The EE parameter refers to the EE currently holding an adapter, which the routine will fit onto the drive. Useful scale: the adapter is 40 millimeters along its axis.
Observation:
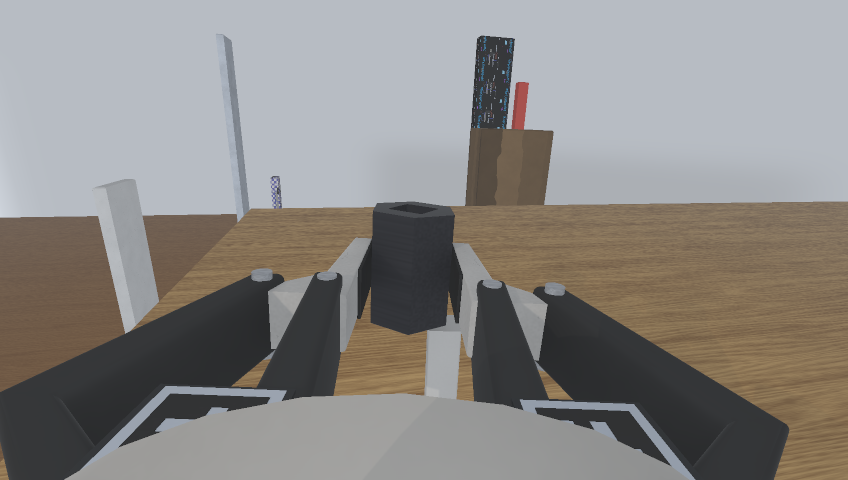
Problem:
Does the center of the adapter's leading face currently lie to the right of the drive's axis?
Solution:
No
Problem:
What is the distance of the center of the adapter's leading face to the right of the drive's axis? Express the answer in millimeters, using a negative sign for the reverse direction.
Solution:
-13.8
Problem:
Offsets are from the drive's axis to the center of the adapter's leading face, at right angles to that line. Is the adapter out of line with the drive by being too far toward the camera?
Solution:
Yes
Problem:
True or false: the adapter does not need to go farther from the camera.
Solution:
False
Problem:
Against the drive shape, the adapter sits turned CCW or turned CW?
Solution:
CW
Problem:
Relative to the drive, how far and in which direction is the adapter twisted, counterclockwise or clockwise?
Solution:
It's twisted 29° clockwise.
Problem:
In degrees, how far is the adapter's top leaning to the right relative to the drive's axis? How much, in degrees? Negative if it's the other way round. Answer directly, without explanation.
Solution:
1
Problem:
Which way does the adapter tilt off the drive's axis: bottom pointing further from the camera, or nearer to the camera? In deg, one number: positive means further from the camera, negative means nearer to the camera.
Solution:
-2
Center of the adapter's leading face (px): (408, 314)
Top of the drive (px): (444, 322)
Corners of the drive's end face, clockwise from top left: (427, 314), (458, 315), (461, 331), (428, 330)
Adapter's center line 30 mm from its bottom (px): (412, 236)
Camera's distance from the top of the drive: 15.3 cm
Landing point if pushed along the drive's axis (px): (407, 332)
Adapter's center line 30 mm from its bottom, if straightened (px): (410, 237)
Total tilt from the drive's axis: 3°
